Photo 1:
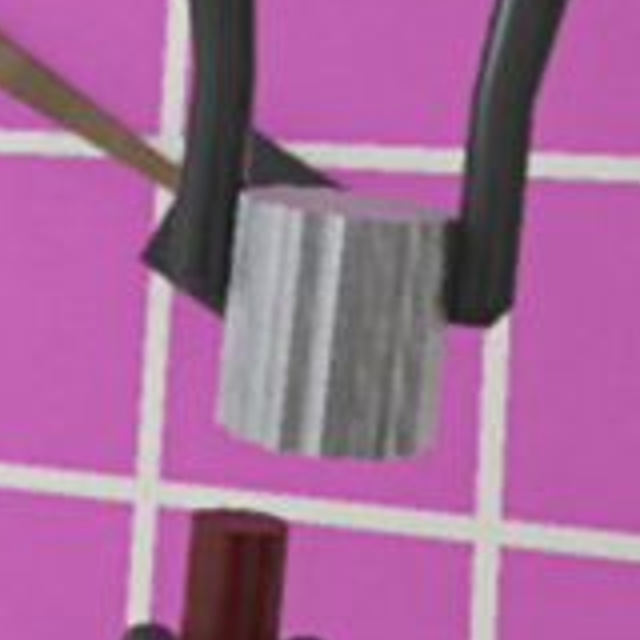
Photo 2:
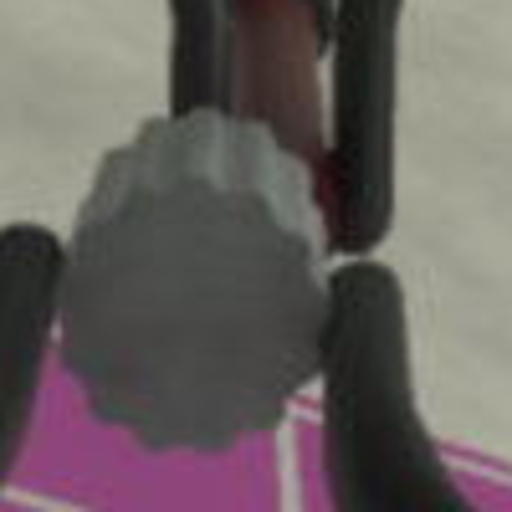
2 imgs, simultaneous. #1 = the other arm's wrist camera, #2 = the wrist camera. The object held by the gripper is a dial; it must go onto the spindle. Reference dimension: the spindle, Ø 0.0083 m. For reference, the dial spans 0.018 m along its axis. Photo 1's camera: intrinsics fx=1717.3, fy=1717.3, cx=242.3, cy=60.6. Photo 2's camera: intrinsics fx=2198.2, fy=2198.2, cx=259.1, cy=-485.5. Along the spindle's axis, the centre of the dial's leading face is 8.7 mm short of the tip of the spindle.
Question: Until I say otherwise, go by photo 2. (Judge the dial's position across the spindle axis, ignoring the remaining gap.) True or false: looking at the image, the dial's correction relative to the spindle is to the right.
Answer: True
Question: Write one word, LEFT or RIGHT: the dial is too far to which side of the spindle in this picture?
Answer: LEFT
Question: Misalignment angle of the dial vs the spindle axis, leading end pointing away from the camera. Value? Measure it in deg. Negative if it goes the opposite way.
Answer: 4
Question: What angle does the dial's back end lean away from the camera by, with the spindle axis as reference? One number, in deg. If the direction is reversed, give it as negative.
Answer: -4
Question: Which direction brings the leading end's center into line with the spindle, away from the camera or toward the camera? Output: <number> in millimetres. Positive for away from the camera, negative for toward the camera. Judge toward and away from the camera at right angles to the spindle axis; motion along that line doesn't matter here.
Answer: 3.6
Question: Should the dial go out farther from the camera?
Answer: Yes
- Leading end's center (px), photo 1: [324, 429]
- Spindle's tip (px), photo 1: [240, 519]
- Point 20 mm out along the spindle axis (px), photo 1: [263, 275]
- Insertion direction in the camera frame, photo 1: [-0.09, 1.00, -0.02]
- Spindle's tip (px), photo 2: [281, 236]
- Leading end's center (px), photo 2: [200, 230]
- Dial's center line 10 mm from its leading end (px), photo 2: [195, 275]
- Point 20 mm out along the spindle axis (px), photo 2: [286, 349]
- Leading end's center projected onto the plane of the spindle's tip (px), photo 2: [203, 188]
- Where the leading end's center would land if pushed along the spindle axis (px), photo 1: [314, 537]
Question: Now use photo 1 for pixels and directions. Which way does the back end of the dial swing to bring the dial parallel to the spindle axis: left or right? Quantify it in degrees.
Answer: 1 deg left
